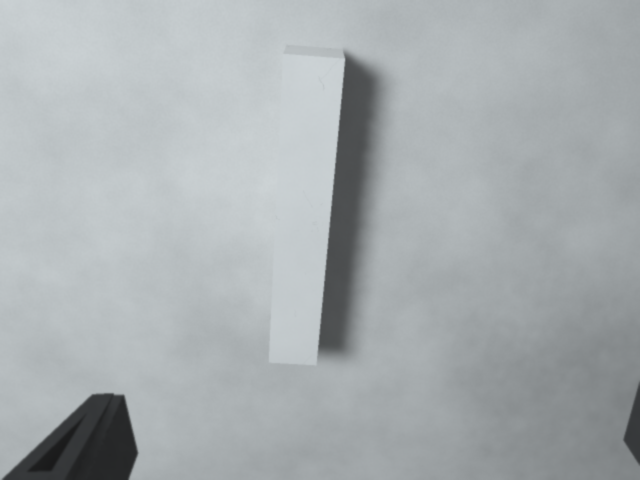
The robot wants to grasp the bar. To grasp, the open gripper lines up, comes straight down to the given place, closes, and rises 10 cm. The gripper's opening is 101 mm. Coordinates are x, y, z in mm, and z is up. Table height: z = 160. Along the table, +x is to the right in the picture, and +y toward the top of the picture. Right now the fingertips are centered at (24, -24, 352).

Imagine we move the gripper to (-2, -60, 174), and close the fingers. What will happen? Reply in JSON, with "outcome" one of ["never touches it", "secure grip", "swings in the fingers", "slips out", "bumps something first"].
{"outcome": "secure grip"}

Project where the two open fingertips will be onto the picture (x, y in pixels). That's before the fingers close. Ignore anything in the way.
(194, 223) and (390, 217)

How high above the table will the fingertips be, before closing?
14 mm

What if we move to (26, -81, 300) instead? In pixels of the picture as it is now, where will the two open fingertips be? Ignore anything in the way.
(211, 440) and (517, 431)

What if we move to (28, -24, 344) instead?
(161, 396) and (629, 383)

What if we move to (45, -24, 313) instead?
(256, 316) and (638, 305)
